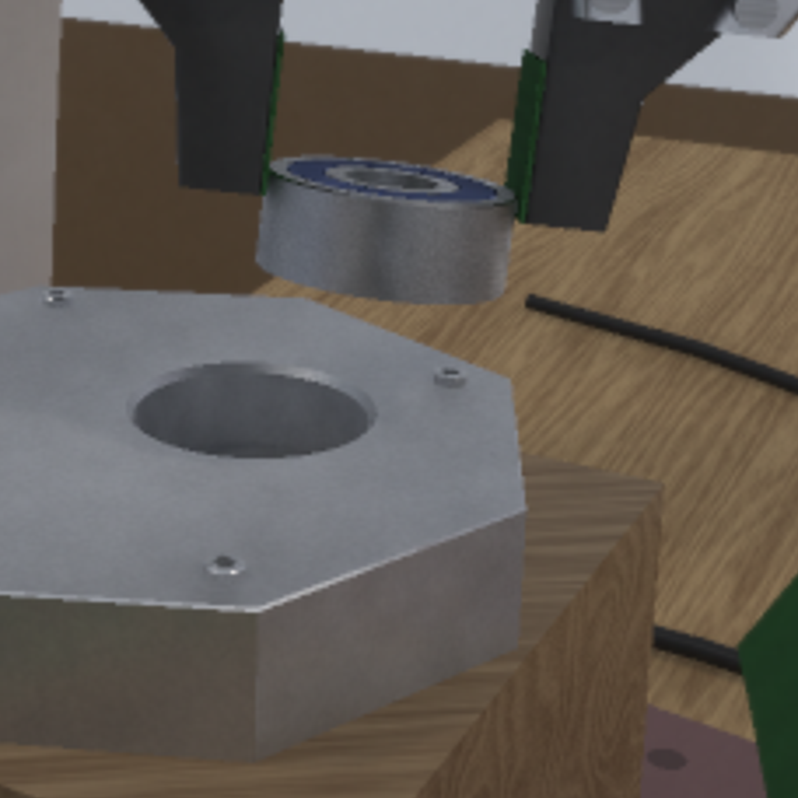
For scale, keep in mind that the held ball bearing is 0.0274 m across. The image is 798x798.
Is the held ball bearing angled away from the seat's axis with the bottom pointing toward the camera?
Yes
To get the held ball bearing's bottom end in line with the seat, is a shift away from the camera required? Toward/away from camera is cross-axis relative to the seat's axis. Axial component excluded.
Yes
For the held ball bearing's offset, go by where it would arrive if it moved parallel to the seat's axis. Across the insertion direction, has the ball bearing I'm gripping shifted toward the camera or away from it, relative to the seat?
It has shifted toward the camera.
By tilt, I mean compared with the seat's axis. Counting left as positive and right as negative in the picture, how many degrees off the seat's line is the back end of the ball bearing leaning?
-5°
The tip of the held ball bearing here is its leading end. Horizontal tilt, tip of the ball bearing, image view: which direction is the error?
Left
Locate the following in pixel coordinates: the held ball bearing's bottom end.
(379, 273)
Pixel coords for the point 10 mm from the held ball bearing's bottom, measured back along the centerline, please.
(390, 184)
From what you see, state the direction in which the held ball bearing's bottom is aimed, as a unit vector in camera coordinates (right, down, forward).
[-0.10, 0.98, 0.16]
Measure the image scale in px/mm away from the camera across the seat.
3.2
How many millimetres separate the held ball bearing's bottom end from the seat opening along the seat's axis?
21.5 mm
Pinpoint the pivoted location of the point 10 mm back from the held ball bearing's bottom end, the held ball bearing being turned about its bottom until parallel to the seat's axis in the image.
(382, 186)
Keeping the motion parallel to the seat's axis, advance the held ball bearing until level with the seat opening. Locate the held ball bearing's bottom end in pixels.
(372, 454)
